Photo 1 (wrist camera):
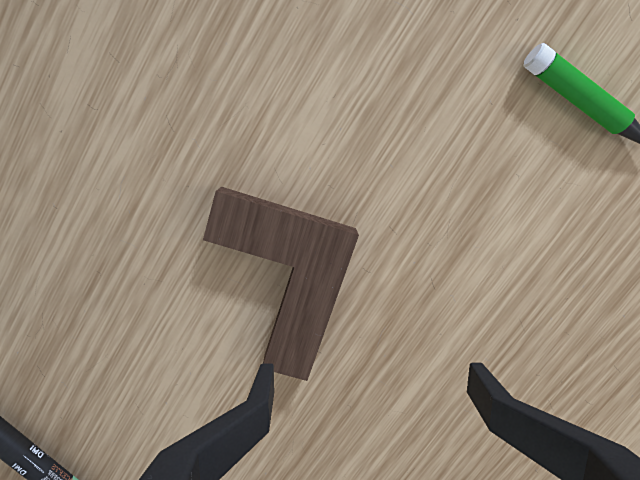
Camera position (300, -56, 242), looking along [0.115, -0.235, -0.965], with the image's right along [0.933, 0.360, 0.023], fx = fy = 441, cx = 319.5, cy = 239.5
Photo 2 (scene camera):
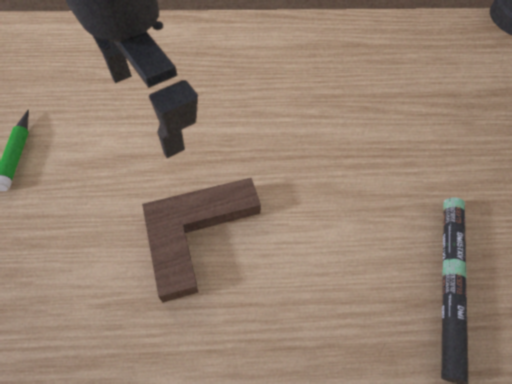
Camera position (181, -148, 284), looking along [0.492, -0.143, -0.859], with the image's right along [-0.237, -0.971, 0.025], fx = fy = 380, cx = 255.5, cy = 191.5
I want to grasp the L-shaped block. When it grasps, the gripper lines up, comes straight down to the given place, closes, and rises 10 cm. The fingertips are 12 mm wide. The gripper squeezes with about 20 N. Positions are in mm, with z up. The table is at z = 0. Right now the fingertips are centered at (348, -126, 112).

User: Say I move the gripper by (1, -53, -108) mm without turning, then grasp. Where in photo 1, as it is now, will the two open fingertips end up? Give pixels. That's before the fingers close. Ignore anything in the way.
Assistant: (260, 351) and (368, 351)

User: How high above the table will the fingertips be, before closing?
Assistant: 4 mm

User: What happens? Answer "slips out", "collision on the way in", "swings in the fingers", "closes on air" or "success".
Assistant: success

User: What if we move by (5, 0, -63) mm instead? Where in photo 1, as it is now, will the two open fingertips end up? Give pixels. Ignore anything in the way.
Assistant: (294, 306) and (431, 306)

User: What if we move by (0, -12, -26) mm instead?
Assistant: (269, 367) and (432, 366)

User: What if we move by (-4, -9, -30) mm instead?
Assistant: (262, 352) and (424, 351)

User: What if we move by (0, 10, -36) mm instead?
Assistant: (289, 308) and (448, 308)

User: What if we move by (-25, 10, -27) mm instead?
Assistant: (225, 296) and (395, 296)

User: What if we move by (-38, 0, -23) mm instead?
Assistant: (181, 312) and (355, 312)

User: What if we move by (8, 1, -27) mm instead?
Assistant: (299, 343) and (463, 342)

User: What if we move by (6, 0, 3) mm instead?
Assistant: (289, 391) and (486, 390)
